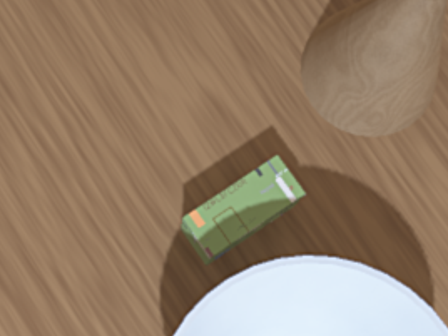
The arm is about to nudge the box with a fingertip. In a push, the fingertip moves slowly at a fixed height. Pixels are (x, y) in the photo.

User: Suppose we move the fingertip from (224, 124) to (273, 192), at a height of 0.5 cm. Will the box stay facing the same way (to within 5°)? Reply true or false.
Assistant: false

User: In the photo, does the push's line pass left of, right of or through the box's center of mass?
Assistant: Right of it

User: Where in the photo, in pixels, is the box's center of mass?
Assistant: (240, 212)
